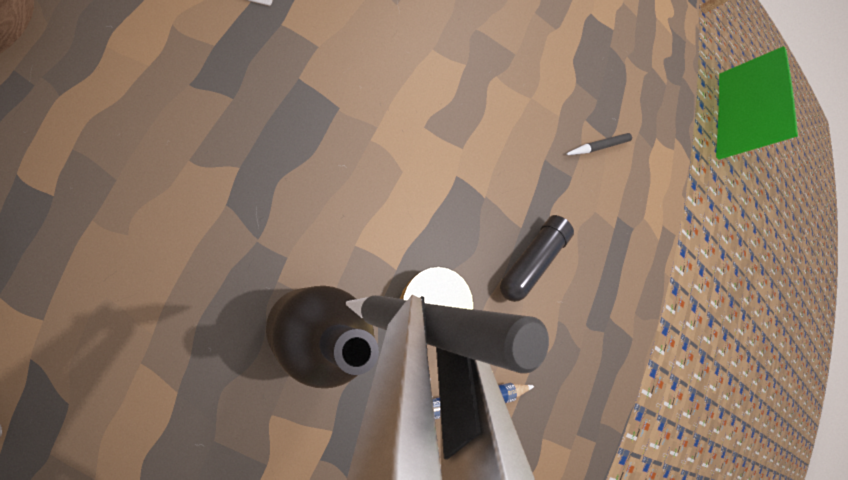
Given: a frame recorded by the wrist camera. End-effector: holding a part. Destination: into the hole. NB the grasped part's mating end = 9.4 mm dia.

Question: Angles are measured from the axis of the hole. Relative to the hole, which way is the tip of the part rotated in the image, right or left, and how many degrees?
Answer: Left, 2 degrees
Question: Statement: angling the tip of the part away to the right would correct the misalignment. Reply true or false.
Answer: true
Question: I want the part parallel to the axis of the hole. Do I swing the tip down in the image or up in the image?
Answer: Down
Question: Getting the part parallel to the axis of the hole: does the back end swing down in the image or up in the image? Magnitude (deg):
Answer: 3° up
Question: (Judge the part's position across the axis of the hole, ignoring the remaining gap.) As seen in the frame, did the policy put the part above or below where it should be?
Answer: Above
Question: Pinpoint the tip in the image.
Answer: [348, 303]
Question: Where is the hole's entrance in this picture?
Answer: [356, 352]
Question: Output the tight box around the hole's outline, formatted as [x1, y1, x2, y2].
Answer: [341, 337, 371, 367]
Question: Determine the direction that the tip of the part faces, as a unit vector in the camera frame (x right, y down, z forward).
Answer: [-0.43, 0.07, 0.90]
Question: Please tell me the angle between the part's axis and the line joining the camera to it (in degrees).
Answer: 16
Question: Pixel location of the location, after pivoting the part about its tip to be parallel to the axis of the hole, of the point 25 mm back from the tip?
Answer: [365, 304]
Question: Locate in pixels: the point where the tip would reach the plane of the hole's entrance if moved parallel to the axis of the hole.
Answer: [346, 303]
